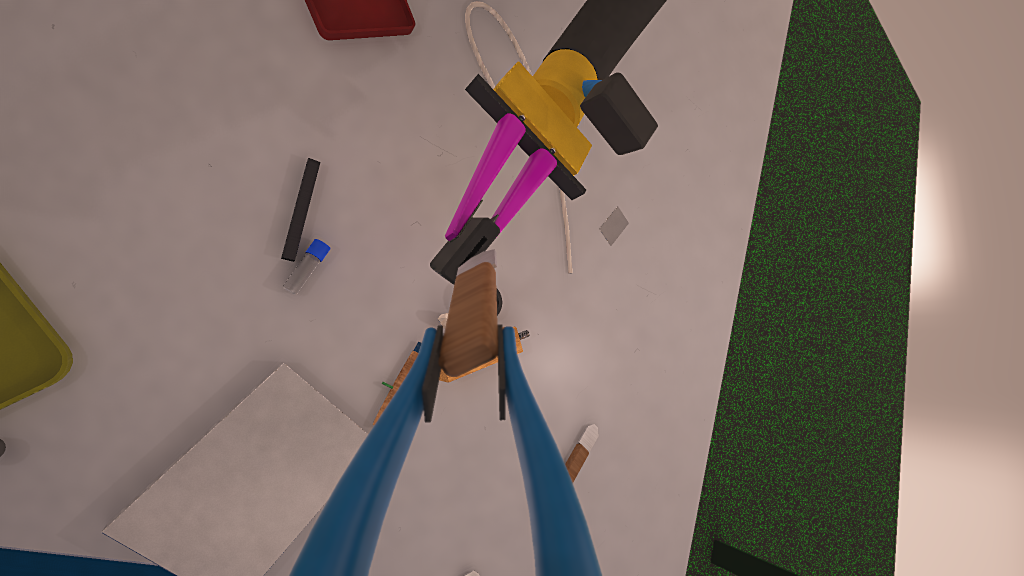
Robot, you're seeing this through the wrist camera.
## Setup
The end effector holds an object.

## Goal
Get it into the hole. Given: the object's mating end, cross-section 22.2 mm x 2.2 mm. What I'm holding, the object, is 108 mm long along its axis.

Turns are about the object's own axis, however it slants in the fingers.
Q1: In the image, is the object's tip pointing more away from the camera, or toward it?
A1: Away
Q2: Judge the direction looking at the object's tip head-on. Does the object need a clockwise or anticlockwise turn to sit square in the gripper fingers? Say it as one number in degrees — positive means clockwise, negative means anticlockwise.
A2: -28
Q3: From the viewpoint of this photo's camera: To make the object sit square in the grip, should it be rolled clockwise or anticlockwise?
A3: Clockwise
